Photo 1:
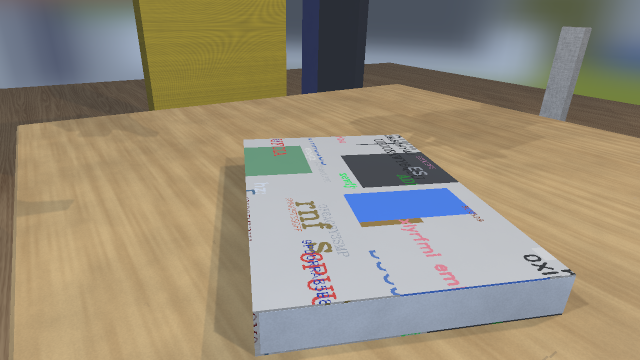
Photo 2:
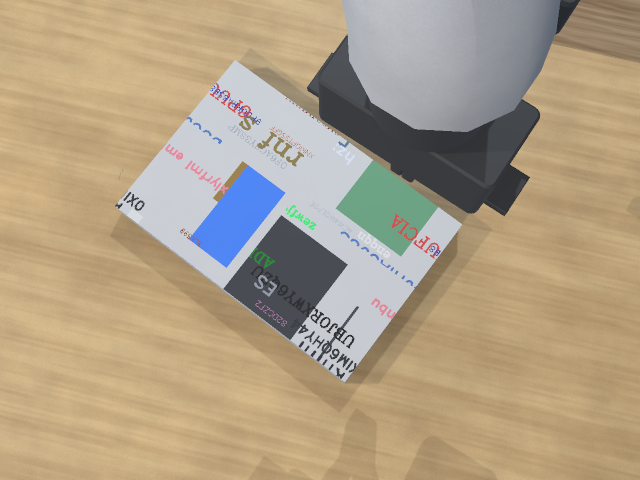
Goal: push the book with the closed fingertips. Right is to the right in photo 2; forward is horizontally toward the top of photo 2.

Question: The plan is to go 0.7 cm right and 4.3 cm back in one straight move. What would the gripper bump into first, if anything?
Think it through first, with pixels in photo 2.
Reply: Path of the gripper's tip: (405, 168) to (421, 244)
Height above the table: 14.8 cm to 14.8 cm
Nothing is in the way.
Answer: Nothing
